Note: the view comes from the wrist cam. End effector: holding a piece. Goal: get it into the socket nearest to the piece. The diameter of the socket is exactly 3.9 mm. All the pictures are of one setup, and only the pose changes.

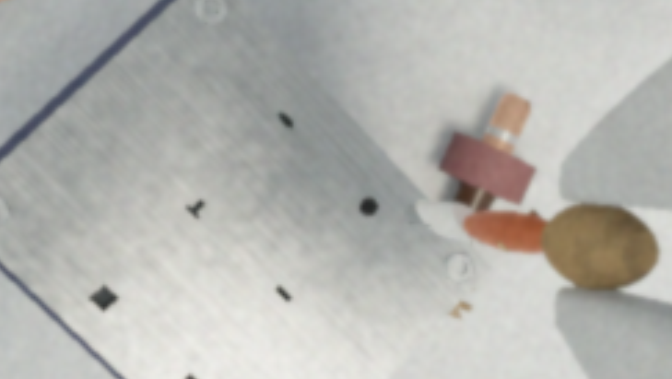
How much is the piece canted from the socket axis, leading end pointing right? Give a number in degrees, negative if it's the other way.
0

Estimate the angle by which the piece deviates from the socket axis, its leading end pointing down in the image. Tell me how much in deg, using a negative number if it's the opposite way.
0

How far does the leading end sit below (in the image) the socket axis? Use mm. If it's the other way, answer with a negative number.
0.0

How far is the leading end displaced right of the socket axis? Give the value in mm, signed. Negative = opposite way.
0.0

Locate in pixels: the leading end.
[413, 214]

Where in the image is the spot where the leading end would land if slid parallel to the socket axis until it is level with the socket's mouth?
[369, 206]

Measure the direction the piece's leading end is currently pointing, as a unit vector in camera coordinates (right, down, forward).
[-0.30, -0.01, 0.95]

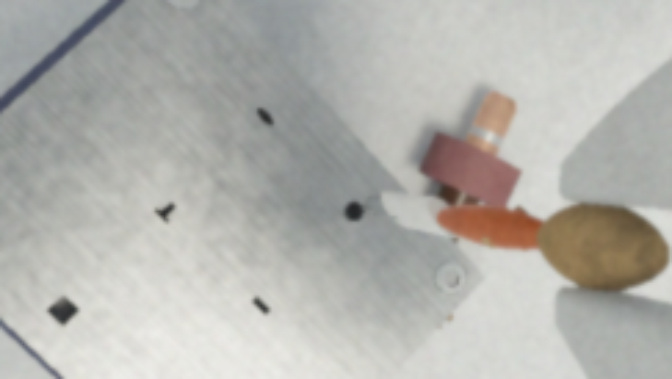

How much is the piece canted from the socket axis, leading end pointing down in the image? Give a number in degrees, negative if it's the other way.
-1

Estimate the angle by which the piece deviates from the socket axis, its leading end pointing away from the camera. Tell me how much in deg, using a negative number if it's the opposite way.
-4

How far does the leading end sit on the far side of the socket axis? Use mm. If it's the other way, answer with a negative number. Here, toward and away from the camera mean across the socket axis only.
-0.8

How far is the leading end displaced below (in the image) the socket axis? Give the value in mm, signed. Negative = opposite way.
-1.7

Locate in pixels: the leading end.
[373, 204]

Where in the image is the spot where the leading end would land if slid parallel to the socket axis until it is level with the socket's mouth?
[352, 201]

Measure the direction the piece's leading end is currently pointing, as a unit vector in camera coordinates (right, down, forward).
[-0.40, -0.04, 0.92]

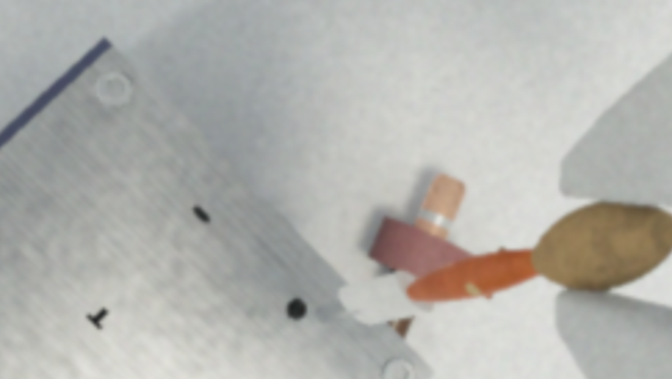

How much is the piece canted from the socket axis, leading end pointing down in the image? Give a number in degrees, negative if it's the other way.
11

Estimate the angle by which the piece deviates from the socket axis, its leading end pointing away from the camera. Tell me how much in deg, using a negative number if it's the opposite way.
-7

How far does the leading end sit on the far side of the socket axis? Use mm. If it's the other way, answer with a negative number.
1.6

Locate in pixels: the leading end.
[324, 313]

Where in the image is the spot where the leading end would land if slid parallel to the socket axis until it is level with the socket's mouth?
[305, 309]

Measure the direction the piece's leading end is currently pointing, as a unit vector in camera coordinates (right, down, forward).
[-0.51, 0.20, 0.84]

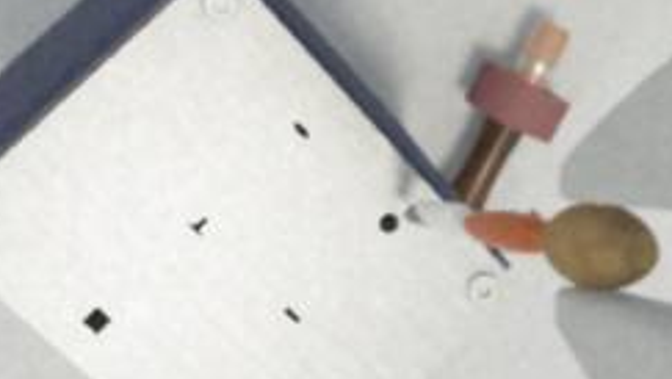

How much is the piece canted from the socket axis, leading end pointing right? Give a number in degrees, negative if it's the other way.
-1

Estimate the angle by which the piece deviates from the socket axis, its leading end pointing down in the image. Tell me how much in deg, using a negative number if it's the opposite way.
11

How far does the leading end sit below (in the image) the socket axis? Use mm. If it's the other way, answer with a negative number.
-3.7

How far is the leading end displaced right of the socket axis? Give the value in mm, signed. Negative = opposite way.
2.3

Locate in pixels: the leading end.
[413, 214]

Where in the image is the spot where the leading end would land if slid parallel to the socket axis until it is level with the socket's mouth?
[401, 203]

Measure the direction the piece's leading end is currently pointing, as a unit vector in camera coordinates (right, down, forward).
[-0.30, -0.01, 0.95]

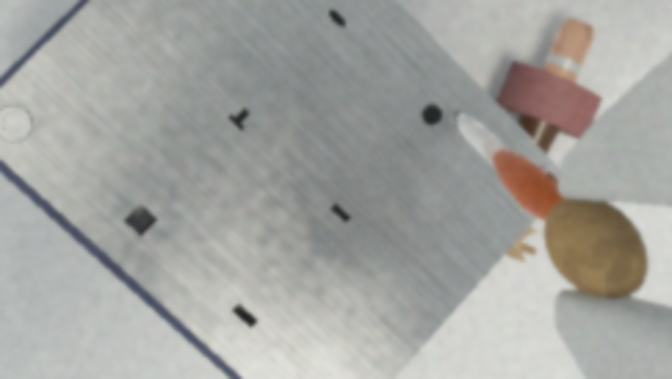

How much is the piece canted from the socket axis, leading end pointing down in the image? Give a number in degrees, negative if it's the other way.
-12

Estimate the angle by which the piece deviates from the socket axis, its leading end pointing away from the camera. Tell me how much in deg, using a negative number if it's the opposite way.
6

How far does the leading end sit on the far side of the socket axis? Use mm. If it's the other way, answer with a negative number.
3.5

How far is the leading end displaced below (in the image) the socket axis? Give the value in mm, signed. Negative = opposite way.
1.1

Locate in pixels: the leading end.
[459, 118]

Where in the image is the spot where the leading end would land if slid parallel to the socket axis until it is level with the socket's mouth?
[452, 119]

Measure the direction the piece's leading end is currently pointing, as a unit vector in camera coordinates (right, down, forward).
[-0.19, -0.23, 0.95]

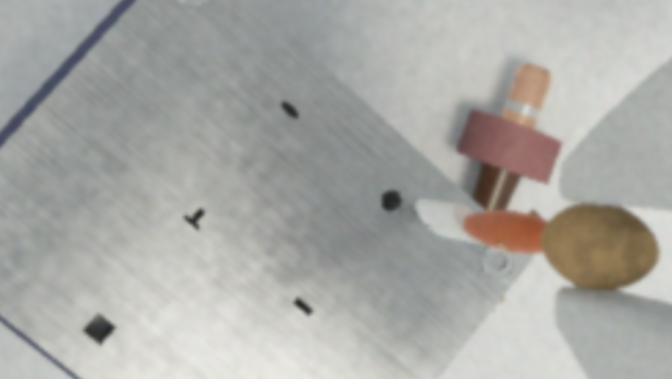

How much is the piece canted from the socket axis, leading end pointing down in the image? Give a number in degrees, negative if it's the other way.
-1

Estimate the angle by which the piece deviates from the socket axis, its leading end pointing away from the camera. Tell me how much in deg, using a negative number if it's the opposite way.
0

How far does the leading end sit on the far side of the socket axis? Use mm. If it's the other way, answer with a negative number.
3.7

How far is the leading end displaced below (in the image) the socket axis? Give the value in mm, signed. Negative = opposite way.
2.0

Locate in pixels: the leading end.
[413, 214]

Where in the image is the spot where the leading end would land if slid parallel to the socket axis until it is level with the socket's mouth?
[410, 213]

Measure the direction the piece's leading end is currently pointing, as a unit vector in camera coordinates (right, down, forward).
[-0.30, -0.01, 0.95]
